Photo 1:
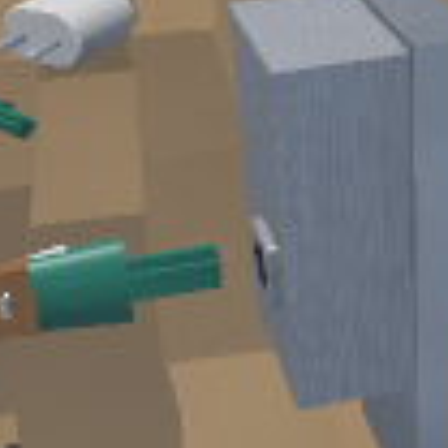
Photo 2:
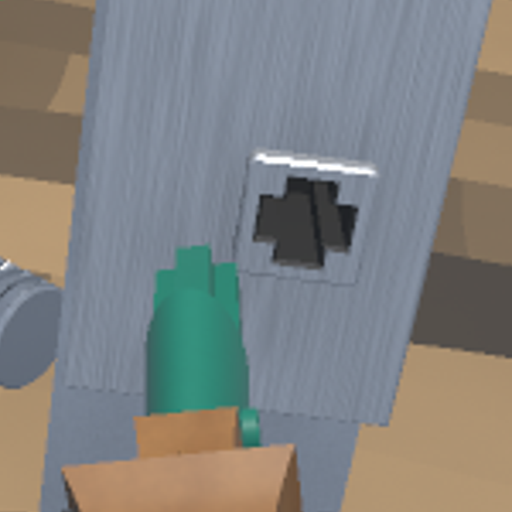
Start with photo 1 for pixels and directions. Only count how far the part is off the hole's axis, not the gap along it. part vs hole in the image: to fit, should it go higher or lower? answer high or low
low
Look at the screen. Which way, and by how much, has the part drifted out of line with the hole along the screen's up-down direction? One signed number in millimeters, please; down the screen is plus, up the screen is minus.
-1.3 mm
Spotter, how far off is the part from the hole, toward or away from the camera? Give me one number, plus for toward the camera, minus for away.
-11.6 mm
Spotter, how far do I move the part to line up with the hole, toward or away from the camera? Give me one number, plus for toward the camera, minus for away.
+11.6 mm
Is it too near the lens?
No
